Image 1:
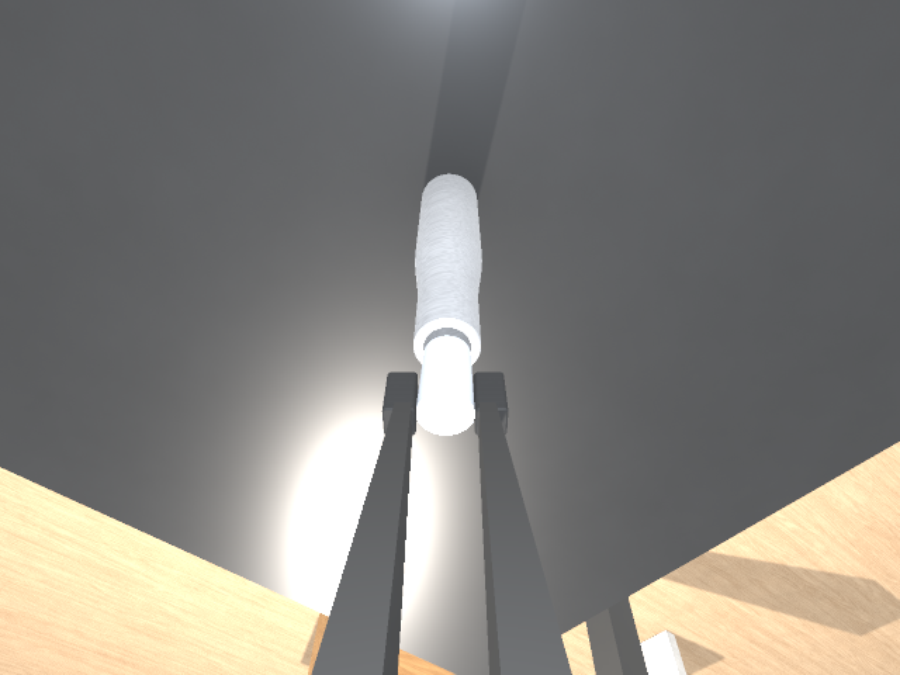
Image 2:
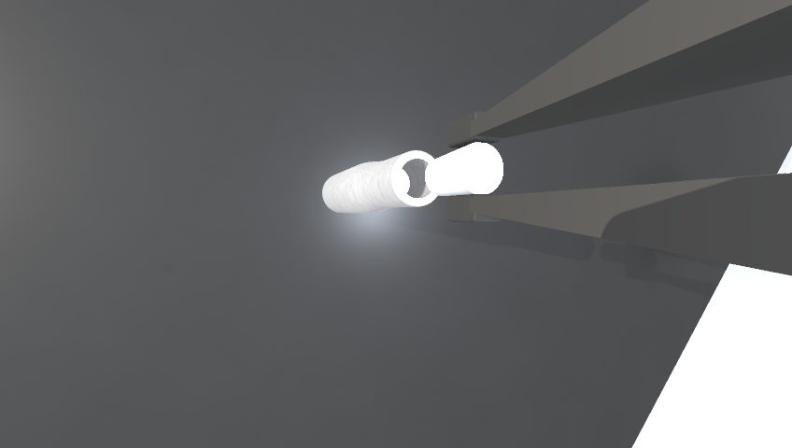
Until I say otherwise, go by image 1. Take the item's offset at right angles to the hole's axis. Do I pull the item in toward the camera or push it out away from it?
Push it out away from the camera, 4.9 mm.

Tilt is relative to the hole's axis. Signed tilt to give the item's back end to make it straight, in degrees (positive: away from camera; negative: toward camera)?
-2°

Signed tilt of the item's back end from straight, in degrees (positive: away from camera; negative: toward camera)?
+2°
